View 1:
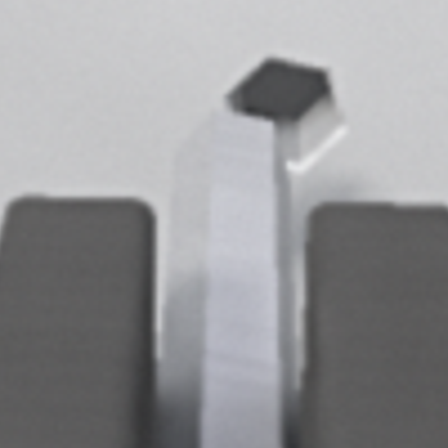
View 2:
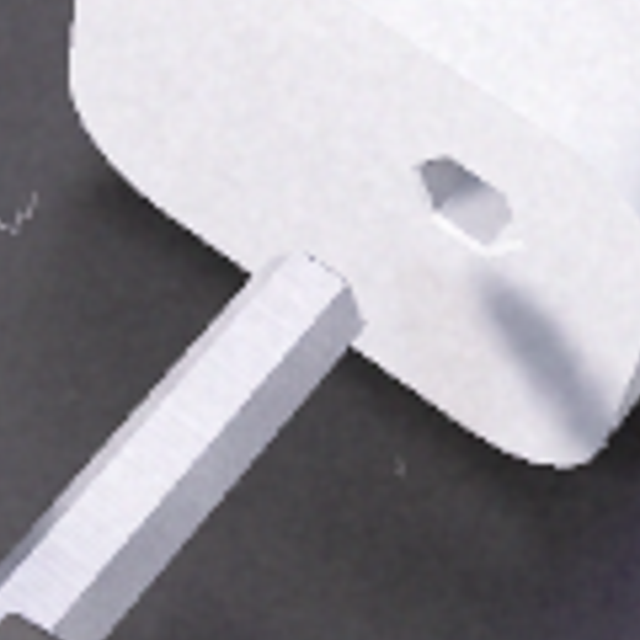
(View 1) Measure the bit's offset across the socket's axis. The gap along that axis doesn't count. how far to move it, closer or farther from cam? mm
farther, 1 mm
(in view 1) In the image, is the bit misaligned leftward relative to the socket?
Yes
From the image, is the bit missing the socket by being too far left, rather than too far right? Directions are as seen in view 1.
Yes
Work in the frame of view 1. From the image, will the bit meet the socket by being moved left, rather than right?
No
